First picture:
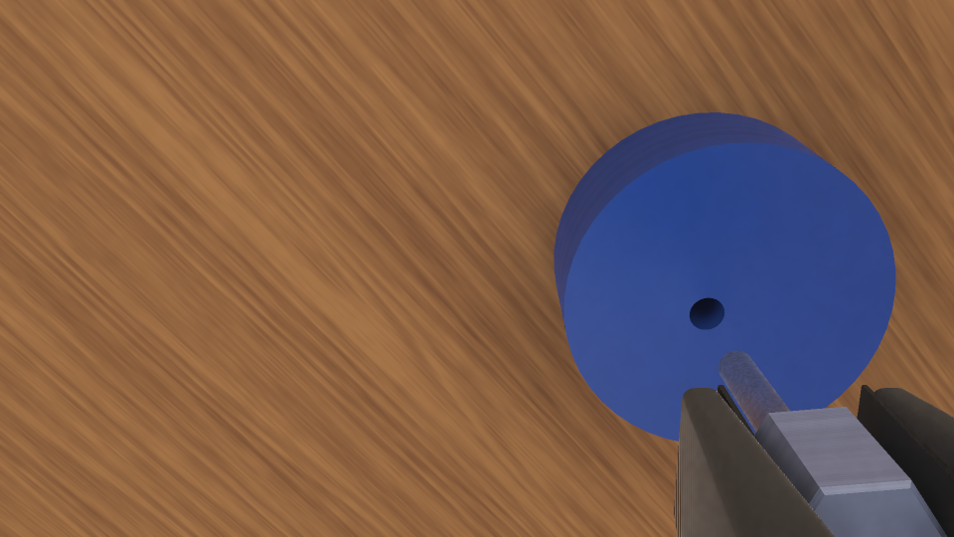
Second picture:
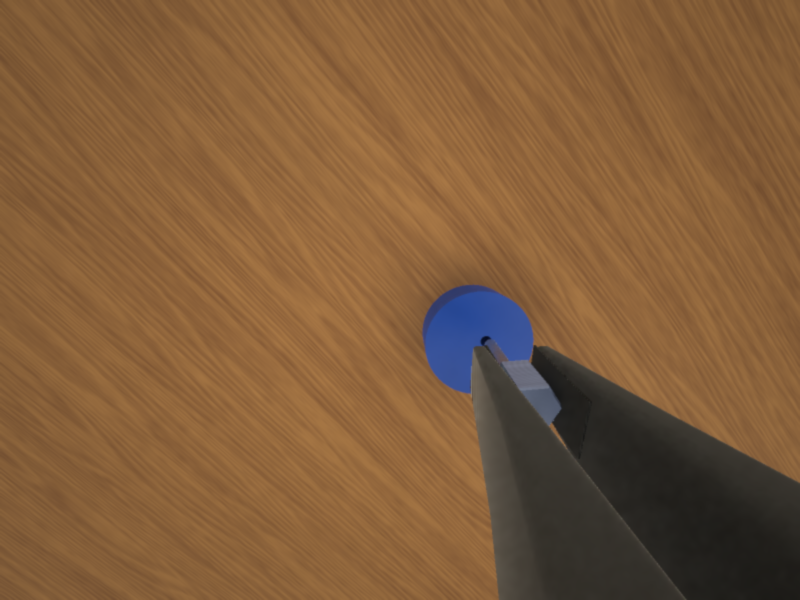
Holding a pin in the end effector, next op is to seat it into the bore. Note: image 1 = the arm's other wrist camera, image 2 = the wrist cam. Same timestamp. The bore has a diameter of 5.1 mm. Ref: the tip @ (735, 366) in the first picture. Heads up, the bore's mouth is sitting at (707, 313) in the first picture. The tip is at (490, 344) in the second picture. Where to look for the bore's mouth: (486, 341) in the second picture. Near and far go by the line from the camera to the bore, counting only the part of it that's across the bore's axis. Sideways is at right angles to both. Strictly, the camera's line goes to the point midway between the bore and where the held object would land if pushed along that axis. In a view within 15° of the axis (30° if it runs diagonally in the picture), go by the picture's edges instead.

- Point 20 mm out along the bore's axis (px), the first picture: (744, 381)
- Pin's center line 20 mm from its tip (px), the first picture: (783, 436)
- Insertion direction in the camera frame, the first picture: [0.00, -0.37, 0.93]
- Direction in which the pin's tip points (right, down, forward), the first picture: [0.00, -0.29, 0.96]
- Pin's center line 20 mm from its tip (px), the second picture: (506, 369)
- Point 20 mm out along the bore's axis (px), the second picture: (500, 359)
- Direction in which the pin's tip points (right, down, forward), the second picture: [0.00, -0.29, 0.96]
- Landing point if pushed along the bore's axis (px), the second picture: (483, 335)
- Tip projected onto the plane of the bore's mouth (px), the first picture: (715, 330)
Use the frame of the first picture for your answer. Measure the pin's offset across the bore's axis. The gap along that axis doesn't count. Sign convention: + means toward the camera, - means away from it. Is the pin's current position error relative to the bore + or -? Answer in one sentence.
The error is -.
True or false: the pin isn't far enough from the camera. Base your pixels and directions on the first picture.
False
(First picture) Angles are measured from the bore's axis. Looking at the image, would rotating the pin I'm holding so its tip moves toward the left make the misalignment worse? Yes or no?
Yes
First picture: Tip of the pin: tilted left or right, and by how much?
Left by 3°
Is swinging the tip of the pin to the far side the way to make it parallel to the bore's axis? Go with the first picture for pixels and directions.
No
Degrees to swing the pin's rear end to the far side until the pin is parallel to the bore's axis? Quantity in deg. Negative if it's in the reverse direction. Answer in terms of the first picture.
4
